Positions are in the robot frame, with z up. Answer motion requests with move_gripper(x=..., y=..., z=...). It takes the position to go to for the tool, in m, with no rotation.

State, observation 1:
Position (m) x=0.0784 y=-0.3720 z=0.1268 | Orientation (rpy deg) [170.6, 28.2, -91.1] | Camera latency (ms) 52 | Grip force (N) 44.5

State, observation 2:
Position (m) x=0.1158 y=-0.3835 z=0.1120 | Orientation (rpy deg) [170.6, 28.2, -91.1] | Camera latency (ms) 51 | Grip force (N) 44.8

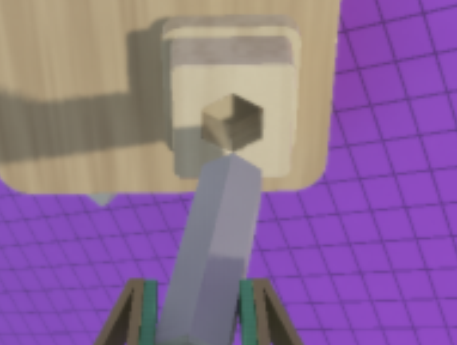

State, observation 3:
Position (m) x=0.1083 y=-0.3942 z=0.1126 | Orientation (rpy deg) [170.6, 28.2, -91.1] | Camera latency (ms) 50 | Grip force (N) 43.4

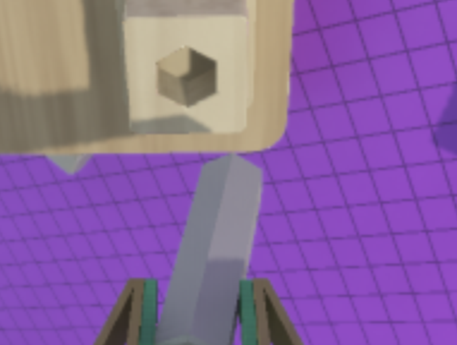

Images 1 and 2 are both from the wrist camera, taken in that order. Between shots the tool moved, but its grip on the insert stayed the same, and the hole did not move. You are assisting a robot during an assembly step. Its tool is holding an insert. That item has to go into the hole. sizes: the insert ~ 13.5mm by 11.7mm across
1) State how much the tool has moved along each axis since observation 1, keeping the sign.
x=0.0299 y=-0.0222 z=-0.0142
